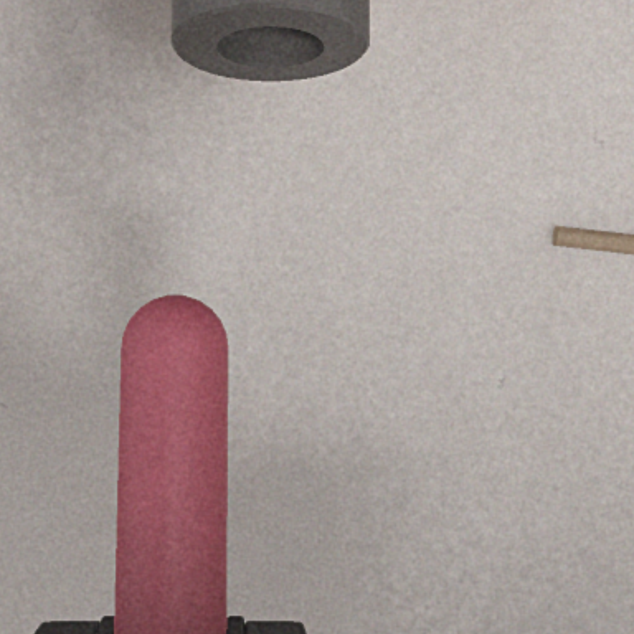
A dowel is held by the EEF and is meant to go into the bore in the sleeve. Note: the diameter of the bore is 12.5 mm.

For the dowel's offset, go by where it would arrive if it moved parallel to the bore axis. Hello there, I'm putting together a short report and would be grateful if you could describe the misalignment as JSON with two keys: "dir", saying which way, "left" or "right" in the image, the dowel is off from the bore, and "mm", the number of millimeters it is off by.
{"dir": "left", "mm": 10.6}

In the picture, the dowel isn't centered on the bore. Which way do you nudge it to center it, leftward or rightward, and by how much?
Rightward, 10.6 mm

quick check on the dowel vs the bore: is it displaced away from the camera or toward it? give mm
away from the camera, 2.8 mm
